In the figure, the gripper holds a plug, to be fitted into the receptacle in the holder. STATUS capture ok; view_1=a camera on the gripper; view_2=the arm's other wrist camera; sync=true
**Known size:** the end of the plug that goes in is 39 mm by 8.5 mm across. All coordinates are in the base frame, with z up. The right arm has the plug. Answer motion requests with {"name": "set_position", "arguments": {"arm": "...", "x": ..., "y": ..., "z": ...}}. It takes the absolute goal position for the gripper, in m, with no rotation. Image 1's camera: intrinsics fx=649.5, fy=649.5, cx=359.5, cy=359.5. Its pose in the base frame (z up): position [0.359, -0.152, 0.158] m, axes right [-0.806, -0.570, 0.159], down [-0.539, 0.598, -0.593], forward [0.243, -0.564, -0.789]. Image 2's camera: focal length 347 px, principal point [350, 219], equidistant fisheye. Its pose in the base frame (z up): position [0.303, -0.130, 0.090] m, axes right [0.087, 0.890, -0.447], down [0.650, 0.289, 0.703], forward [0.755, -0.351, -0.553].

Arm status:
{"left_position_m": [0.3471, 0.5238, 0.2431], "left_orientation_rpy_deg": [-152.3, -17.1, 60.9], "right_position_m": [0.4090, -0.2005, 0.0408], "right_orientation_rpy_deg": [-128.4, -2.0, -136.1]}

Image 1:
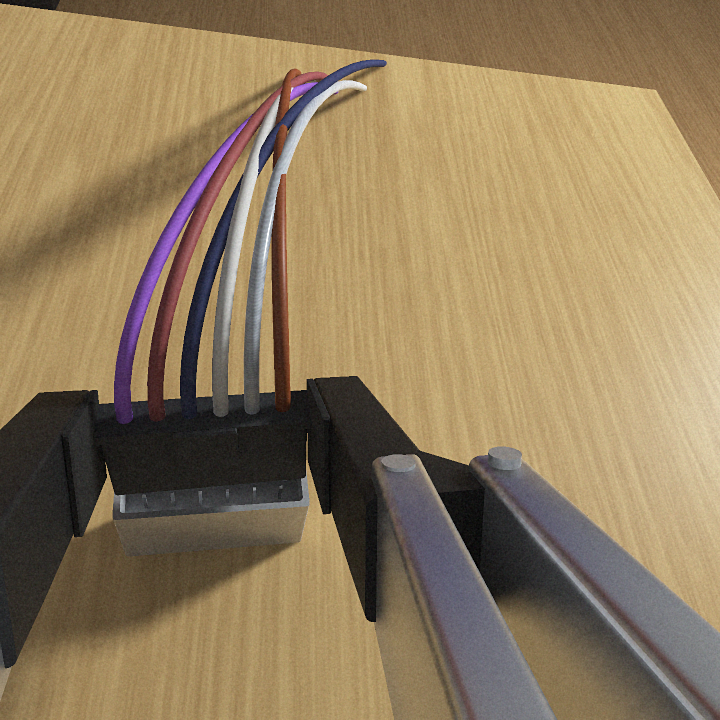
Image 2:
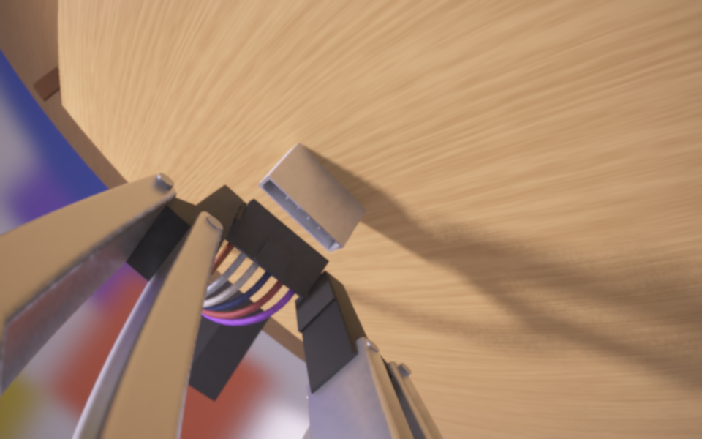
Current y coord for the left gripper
0.5238
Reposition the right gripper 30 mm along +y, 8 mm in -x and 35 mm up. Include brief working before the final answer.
Now at [0.4090, -0.2005, 0.0408]
Move by [-0.0080, 0.0300, 0.0350]
x: 0.4090 - 0.0080 = 0.4010
y: -0.2005 + 0.0300 = -0.1705
z: 0.0408 + 0.0350 = 0.0758
Answer: {"name": "set_position", "arguments": {"arm": "right", "x": 0.4010, "y": -0.1705, "z": 0.0758}}
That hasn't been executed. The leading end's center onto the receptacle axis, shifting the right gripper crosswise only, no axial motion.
{"name": "set_position", "arguments": {"arm": "right", "x": 0.4089, "y": -0.2006, "z": 0.0408}}
